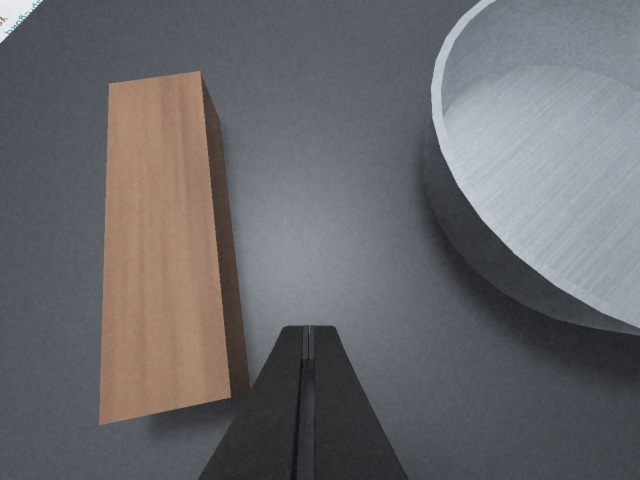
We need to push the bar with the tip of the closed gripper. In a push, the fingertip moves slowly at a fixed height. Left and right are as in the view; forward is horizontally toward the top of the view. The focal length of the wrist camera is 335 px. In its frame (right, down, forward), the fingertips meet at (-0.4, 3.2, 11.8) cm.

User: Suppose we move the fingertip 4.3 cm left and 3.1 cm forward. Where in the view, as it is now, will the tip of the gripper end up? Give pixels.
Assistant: (198, 246)

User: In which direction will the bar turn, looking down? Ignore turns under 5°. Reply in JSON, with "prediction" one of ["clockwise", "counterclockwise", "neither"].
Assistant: {"prediction": "clockwise"}

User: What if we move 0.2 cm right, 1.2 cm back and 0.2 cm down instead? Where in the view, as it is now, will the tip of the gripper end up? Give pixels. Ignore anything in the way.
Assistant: (315, 367)
